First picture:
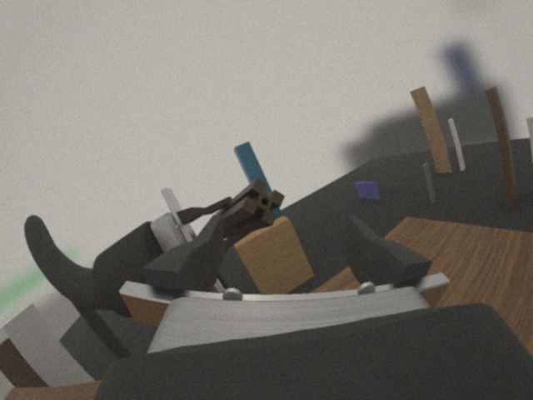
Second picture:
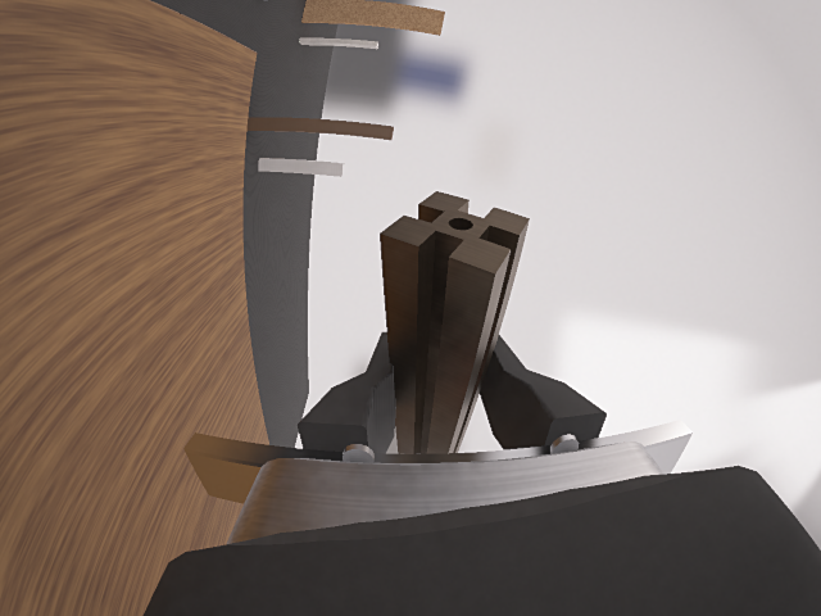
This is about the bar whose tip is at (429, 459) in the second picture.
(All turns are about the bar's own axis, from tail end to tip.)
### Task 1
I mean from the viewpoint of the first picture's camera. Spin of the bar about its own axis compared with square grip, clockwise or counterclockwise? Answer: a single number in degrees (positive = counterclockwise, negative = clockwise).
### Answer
+31.5
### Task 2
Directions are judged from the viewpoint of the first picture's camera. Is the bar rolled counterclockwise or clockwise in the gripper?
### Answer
counterclockwise
